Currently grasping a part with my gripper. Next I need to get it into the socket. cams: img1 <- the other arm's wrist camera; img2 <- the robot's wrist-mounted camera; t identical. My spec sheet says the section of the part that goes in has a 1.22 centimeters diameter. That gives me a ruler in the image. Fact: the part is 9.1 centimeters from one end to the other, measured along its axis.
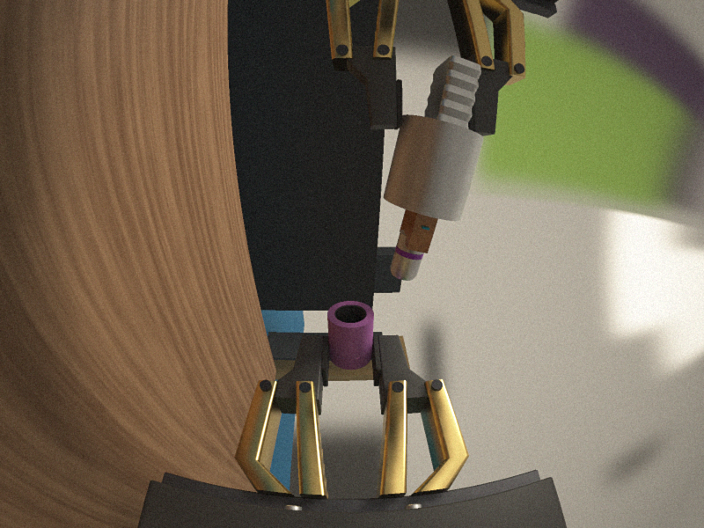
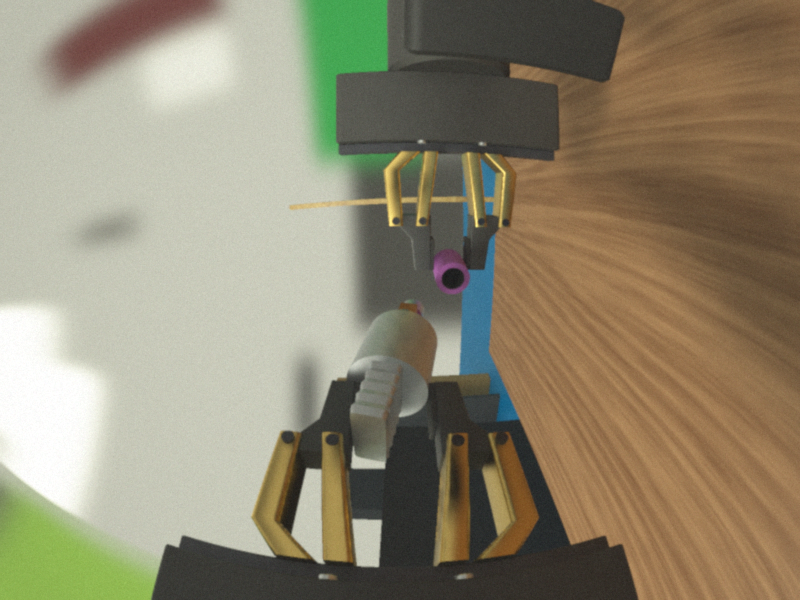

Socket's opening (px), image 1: (350, 313)
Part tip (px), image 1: (402, 275)
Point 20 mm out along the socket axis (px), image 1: (350, 270)
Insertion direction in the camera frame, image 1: [0.00, 0.90, 0.43]
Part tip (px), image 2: (413, 307)
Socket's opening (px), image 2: (453, 278)
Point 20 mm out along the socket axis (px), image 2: (458, 294)
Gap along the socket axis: 0.012 m
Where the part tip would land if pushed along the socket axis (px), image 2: (412, 297)
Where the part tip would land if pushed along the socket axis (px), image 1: (400, 298)
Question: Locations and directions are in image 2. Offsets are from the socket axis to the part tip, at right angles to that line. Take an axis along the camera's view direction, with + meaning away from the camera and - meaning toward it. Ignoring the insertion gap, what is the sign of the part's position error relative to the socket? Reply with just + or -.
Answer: +
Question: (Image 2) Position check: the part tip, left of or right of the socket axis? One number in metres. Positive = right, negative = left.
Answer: -0.025
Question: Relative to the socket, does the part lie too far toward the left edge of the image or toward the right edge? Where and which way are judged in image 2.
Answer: It lies too far toward the left edge.
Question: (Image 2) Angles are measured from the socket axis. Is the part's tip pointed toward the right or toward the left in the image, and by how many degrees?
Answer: Toward the right, 11.5°
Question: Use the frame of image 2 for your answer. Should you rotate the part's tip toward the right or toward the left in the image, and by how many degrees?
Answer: Toward the left, 11.5°
